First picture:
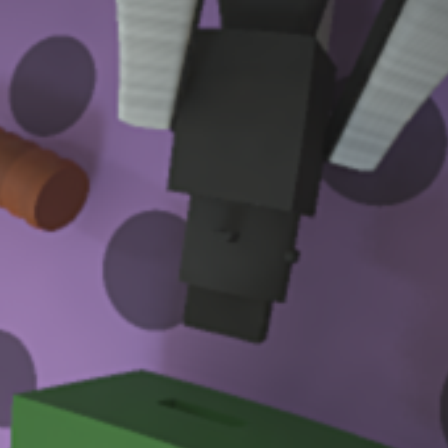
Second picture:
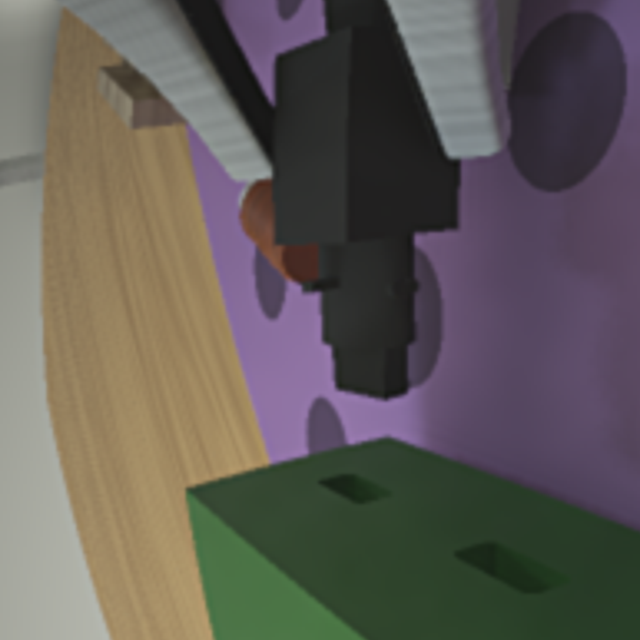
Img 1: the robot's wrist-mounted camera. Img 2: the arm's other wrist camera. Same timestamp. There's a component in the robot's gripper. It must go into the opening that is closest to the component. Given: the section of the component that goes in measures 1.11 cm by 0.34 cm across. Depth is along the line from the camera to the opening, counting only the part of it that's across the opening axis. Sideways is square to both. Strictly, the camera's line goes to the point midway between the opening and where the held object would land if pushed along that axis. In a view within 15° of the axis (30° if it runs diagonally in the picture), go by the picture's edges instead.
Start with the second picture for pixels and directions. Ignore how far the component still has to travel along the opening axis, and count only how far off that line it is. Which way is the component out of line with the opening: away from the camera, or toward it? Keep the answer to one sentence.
It is out of line away from the camera.
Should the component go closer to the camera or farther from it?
Closer
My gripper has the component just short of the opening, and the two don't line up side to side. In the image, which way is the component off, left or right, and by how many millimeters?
Right, 2.6 mm
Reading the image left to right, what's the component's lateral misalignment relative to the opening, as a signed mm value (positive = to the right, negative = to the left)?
+2.6 mm
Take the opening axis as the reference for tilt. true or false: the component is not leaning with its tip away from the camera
false
